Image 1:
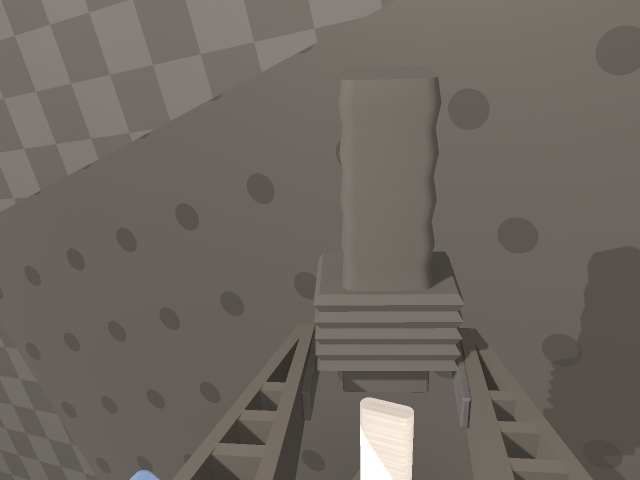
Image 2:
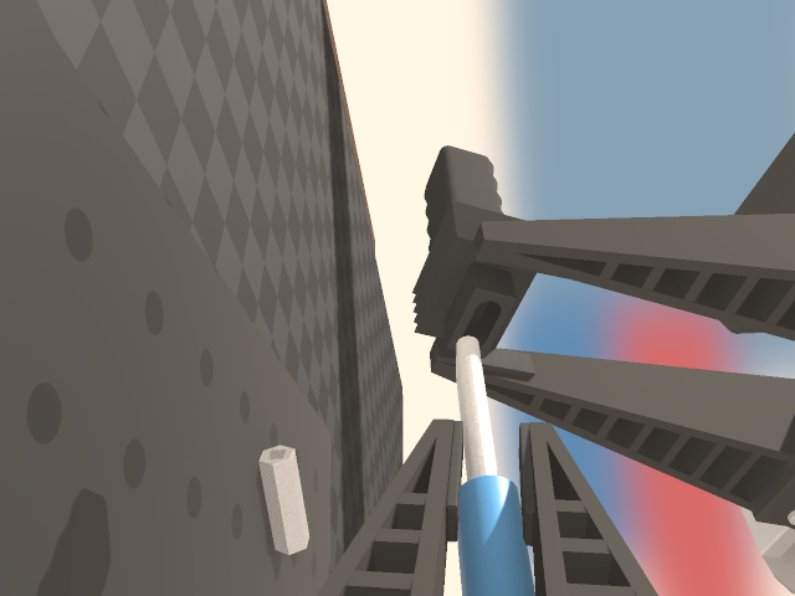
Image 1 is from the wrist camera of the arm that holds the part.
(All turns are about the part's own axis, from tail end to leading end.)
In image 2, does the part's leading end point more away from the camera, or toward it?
Toward
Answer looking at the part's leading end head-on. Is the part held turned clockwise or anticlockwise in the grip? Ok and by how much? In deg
3° clockwise
